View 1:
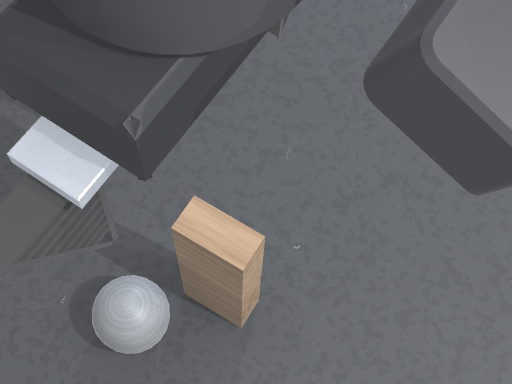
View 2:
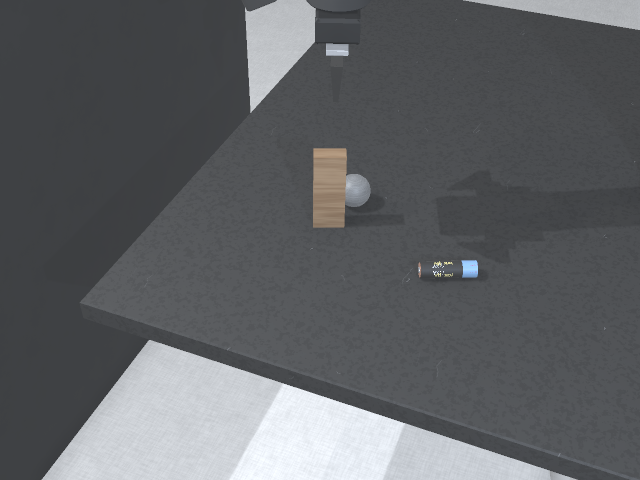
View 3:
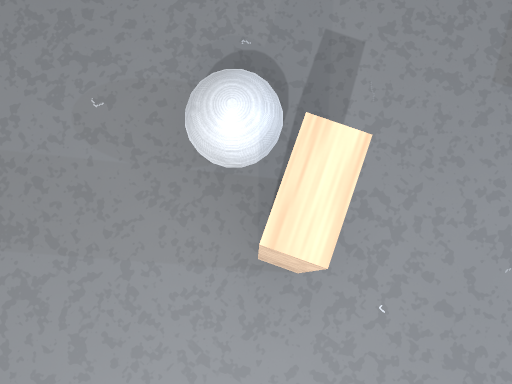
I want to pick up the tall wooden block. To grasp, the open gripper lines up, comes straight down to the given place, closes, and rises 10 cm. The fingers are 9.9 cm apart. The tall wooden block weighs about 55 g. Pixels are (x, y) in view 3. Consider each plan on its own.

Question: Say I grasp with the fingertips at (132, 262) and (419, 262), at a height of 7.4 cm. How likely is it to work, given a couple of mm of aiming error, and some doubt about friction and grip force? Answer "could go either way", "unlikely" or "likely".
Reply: could go either way

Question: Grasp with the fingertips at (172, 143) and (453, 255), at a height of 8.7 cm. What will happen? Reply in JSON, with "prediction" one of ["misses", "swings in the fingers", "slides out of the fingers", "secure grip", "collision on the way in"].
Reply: {"prediction": "secure grip"}

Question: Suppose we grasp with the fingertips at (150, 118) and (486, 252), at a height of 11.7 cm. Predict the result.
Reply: The fingers miss it, and close on air.

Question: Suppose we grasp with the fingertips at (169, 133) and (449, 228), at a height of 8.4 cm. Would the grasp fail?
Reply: No

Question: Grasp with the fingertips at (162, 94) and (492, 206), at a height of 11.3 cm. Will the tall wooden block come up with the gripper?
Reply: No.

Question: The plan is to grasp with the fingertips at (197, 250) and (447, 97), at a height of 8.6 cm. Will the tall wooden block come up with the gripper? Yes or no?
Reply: No

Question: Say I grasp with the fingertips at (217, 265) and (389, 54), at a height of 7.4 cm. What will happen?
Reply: It slips out as the fingers close.
